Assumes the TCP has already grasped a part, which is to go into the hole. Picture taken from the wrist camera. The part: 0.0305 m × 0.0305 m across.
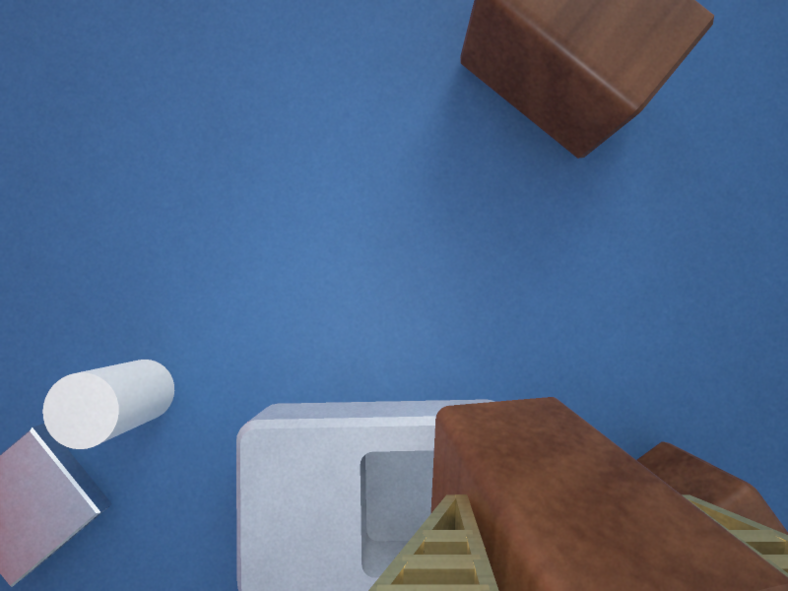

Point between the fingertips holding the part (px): (563, 536)
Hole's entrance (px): (422, 513)
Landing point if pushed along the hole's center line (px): (486, 446)
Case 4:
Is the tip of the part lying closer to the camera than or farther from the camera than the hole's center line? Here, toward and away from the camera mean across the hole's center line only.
Closer
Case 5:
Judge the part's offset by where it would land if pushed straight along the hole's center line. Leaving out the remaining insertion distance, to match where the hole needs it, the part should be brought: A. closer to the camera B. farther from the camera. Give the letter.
B
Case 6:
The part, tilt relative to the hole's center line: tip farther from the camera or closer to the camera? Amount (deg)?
Closer, 17.0°
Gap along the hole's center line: 7.1 mm
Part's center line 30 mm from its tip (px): (577, 574)
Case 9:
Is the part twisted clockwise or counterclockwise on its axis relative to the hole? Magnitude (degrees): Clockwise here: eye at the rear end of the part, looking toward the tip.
Clockwise, 1.1°
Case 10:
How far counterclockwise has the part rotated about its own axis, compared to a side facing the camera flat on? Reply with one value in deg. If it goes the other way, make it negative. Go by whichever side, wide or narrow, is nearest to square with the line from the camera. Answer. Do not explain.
-35.6
